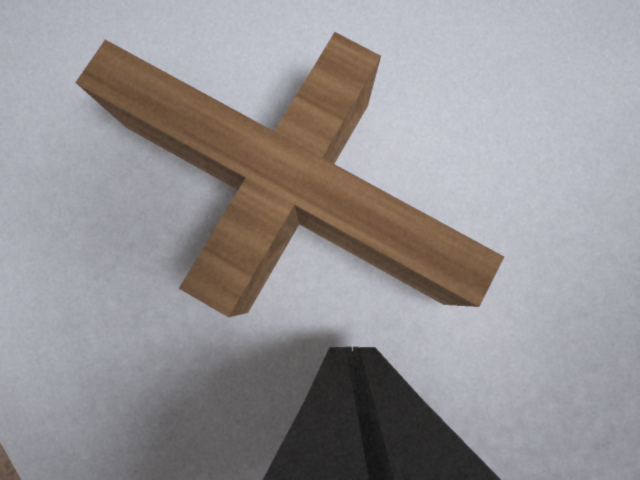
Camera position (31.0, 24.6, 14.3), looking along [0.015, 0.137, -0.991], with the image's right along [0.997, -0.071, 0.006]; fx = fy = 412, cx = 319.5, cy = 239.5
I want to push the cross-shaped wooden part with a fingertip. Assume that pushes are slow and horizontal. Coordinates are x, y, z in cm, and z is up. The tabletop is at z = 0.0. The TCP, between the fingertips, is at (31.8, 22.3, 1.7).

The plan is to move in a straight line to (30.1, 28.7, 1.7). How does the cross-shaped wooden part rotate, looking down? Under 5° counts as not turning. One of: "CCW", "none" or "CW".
none

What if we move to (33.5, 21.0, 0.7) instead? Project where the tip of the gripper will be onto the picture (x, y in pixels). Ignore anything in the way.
(406, 406)

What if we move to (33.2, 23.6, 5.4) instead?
(426, 338)

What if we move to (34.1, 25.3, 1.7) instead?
(417, 266)

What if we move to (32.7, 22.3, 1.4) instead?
(379, 368)
